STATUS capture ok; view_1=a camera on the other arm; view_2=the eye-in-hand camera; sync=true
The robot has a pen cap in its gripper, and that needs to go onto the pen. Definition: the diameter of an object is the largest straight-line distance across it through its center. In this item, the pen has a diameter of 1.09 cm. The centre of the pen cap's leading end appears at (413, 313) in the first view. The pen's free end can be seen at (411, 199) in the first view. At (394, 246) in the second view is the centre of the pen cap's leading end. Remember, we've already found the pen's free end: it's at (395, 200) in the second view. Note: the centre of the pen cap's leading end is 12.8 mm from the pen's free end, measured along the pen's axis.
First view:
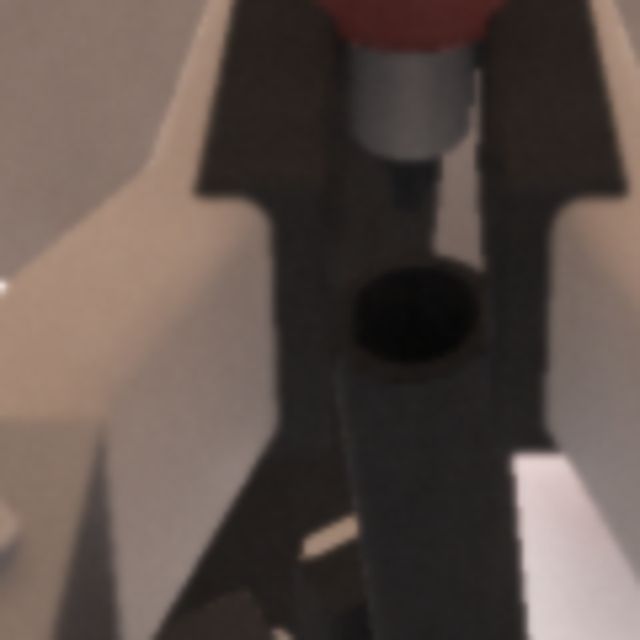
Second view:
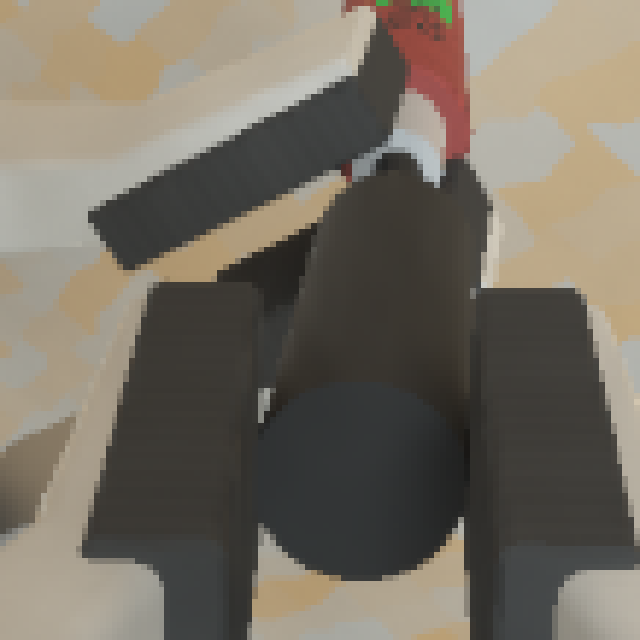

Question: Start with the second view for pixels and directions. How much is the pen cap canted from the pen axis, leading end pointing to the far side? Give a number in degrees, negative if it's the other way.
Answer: 5
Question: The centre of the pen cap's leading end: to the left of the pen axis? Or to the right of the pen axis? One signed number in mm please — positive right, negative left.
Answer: 0.0
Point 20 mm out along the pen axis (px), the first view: (411, 375)
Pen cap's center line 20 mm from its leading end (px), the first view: (432, 472)
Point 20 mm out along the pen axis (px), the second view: (392, 278)
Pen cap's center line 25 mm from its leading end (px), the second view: (380, 338)
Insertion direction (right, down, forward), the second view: [0.01, -0.33, 0.94]
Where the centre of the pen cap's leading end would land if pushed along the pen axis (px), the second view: (395, 198)
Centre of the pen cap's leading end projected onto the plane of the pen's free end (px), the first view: (413, 198)
